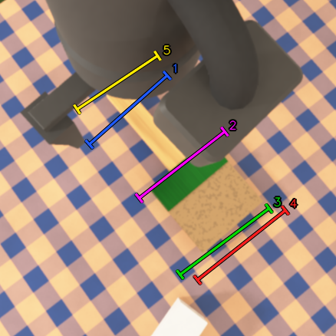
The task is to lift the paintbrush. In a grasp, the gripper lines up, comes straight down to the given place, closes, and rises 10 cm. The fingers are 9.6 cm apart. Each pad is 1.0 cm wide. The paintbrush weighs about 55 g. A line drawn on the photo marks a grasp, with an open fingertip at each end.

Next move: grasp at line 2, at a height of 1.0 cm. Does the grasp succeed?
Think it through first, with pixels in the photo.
Open fingertips: (139, 198) and (224, 131)
Way in: clear.
The fingers overlap it by 0.3 cm from their tips.
Width at the pads: 6.7 cm
Once gripped, the pads press on it head-on.
Weight: about 55 g
Center of mass: (185, 172), 0.6 cm horizontally from the middle of where it's gripped
The pads can hold that.
Answer: Yes
